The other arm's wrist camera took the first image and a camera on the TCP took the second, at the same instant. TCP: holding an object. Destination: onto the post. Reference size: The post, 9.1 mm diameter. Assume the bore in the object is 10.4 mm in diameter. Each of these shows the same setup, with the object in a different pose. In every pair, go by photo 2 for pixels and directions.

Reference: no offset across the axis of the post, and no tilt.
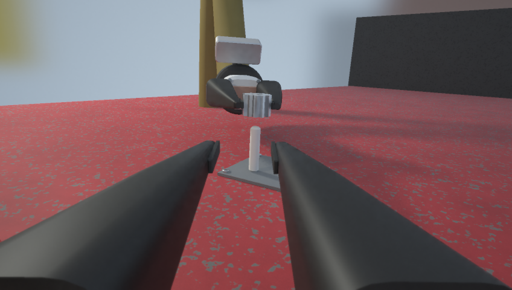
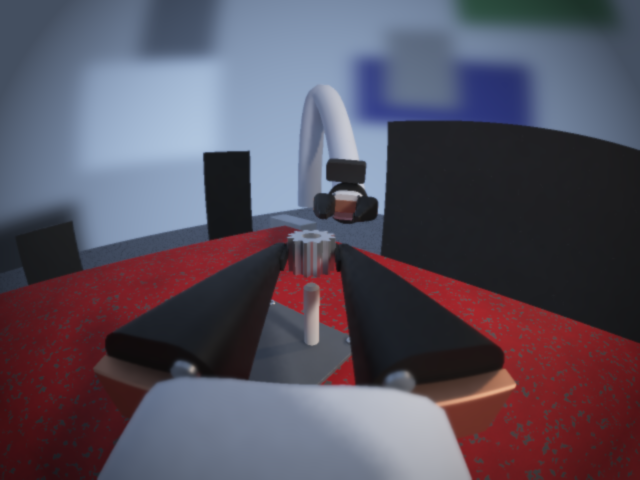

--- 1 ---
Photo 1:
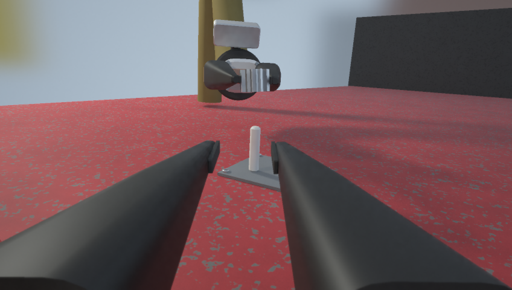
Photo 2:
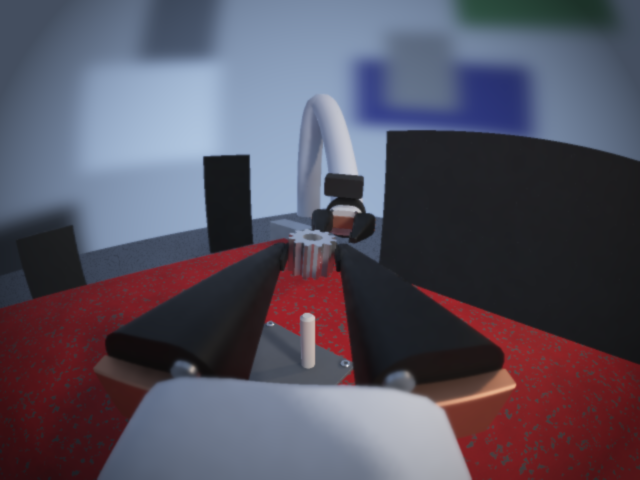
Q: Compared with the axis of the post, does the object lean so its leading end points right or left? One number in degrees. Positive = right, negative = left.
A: -4
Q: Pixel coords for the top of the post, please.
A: (307,315)

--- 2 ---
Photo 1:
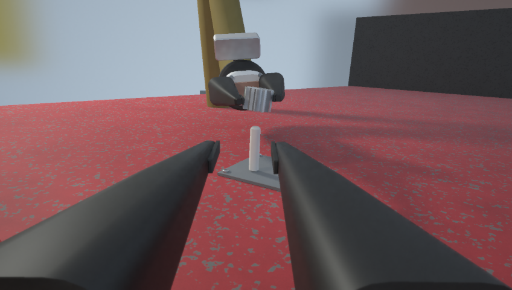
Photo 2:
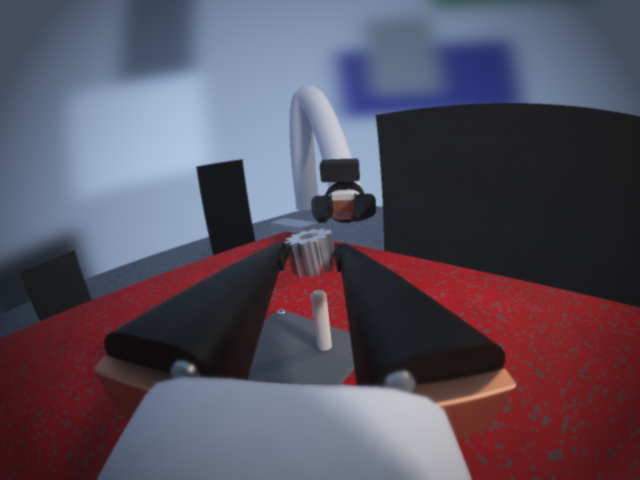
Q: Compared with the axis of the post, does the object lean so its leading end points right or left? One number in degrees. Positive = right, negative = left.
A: 5
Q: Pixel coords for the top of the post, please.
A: (317,292)

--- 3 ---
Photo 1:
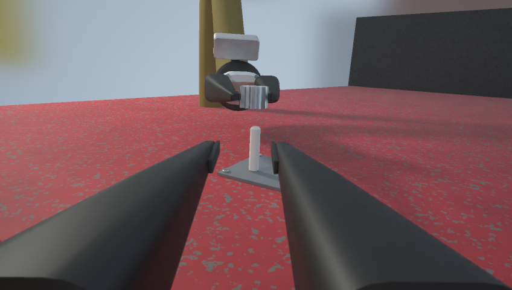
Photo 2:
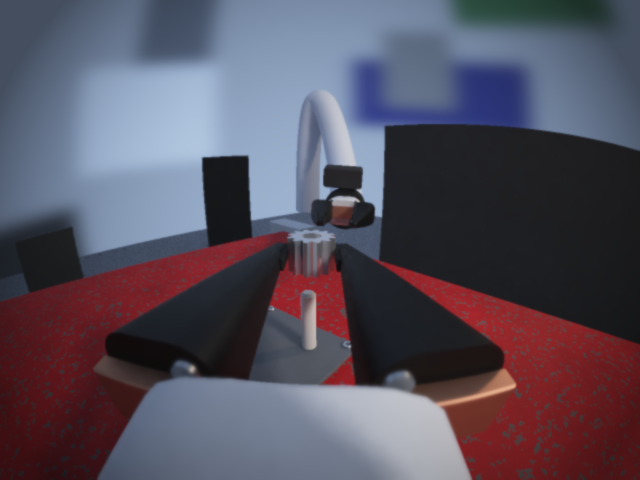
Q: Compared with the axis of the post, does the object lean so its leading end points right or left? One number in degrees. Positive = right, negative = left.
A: -1
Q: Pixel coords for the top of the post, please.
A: (308,291)
